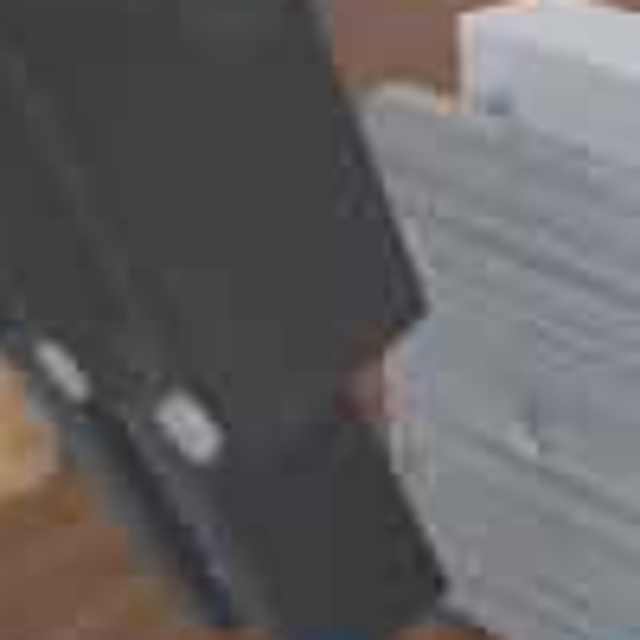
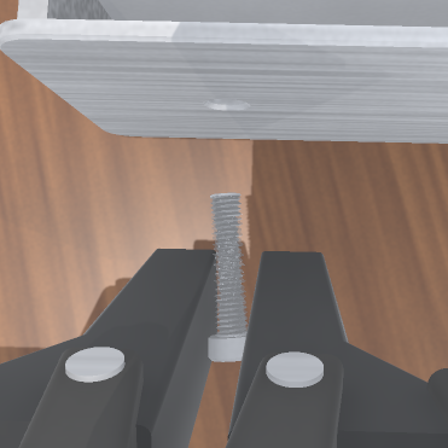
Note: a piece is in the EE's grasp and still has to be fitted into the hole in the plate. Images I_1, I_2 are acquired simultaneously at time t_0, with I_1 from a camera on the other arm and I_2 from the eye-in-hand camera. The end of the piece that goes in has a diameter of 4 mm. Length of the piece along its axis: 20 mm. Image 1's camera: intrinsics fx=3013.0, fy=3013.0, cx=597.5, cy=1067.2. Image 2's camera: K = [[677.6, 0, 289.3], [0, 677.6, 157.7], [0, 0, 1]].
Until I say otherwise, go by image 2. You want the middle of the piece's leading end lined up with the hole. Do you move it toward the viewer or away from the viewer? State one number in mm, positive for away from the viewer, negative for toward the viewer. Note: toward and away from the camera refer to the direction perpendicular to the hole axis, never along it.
+0.5

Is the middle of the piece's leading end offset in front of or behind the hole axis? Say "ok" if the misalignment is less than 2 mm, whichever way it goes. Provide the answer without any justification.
ok
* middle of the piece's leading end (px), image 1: [422, 467]
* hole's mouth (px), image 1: [534, 427]
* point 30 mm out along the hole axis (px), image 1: [232, 544]
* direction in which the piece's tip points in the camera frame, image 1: [0.71, -0.47, 0.53]
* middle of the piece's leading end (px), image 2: [225, 194]
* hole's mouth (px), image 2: [226, 104]
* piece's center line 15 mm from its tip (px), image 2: [231, 315]
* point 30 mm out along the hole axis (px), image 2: [217, 343]
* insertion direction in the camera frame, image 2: [0.02, -0.98, 0.17]
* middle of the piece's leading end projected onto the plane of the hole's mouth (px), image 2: [229, 104]
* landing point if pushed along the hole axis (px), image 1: [536, 423]
